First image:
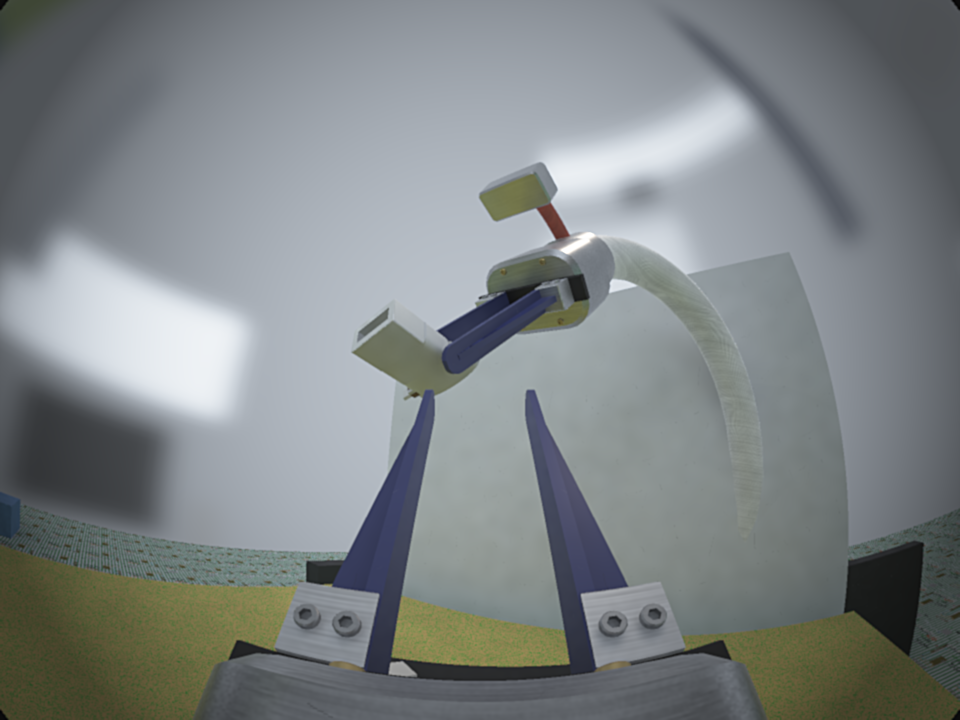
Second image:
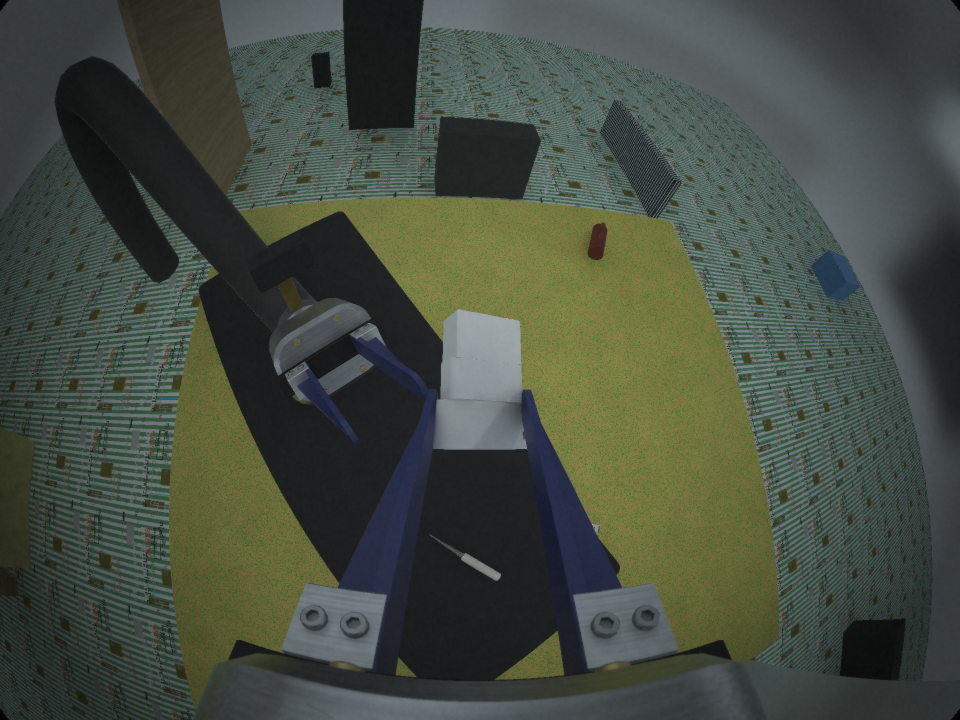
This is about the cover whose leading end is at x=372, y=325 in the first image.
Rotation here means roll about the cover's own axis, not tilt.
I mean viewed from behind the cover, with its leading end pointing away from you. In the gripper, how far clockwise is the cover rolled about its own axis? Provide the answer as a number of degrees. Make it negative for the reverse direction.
28
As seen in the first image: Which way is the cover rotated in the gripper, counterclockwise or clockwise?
Counterclockwise
